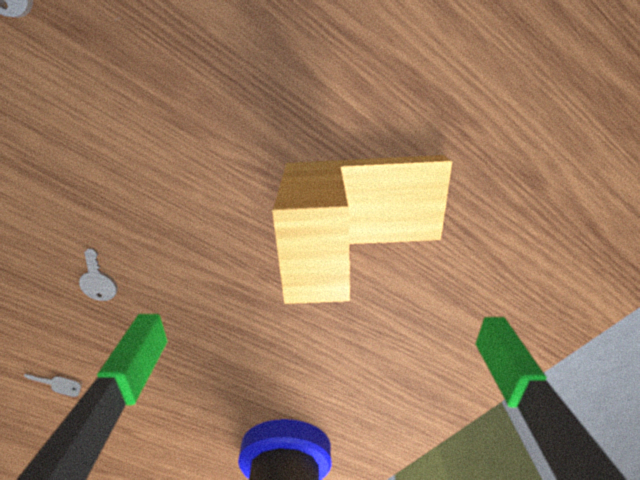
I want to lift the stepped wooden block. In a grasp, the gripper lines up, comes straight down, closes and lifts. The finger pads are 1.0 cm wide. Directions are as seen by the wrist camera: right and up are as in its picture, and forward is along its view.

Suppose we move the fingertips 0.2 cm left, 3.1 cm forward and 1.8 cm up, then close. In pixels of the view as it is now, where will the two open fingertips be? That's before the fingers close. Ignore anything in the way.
(192, 265) and (438, 268)

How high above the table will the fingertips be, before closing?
7.3 cm

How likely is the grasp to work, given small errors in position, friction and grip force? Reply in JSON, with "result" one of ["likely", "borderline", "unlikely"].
{"result": "unlikely"}

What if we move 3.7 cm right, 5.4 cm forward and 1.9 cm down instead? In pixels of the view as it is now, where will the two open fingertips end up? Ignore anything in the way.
(288, 338) and (500, 340)

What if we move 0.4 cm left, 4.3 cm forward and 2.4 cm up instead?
(199, 251) and (427, 254)

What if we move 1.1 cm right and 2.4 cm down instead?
(196, 400) and (510, 402)

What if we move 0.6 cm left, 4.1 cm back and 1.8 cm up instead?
(49, 295) and (538, 299)

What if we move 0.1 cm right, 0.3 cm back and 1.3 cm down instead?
(163, 370) and (484, 372)
